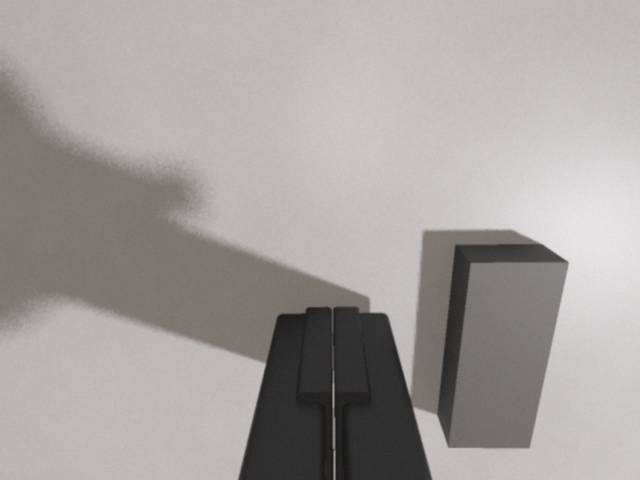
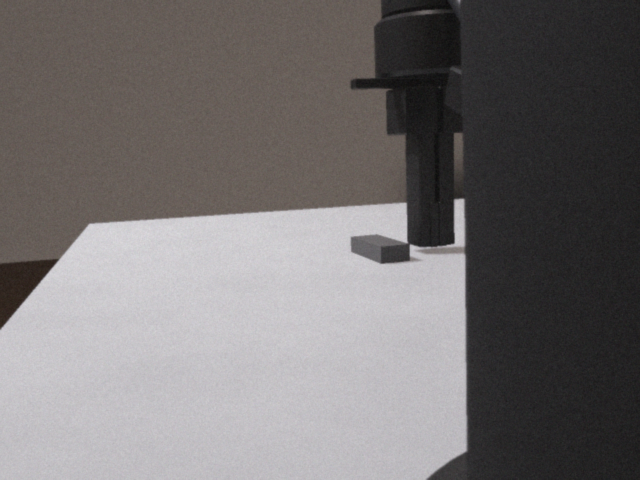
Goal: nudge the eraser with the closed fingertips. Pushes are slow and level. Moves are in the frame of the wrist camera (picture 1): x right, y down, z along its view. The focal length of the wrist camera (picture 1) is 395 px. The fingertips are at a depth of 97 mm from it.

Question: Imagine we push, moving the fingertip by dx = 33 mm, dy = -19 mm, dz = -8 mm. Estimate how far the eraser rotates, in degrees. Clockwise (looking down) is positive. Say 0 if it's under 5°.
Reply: 33
